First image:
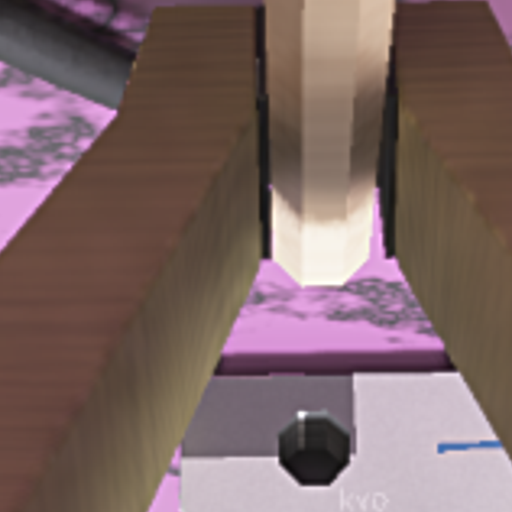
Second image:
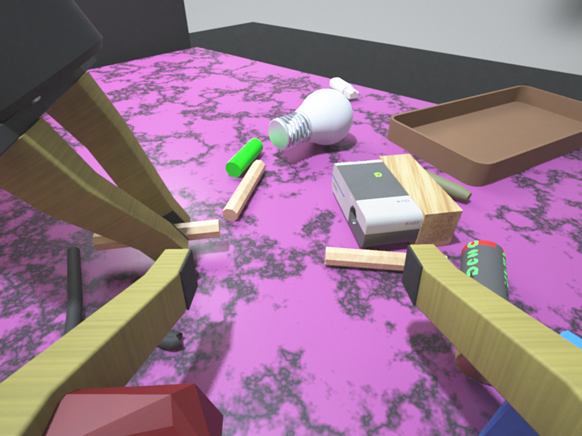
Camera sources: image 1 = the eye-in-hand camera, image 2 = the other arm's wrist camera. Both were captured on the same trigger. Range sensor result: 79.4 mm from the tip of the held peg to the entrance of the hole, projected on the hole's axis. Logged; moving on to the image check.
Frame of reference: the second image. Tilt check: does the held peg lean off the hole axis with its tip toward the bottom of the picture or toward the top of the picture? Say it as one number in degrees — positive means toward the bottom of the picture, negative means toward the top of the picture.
0
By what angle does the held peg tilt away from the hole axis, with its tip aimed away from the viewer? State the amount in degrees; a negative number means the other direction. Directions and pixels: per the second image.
0
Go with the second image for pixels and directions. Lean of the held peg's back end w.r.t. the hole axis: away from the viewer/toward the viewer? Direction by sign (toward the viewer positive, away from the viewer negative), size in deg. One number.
0
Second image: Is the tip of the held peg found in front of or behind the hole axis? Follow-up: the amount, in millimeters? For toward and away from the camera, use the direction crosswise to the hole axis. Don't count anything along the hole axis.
behind, 0.1 mm
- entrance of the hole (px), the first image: (314, 447)
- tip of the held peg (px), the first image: (320, 240)
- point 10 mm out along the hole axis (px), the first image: (314, 428)
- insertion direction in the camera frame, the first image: [0.01, 0.59, 0.81]
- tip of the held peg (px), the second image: (219, 228)
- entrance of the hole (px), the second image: (353, 214)
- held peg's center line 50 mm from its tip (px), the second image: (126, 238)
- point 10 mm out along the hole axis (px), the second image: (337, 216)
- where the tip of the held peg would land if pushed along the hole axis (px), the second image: (353, 214)
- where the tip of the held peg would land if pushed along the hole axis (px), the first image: (313, 447)
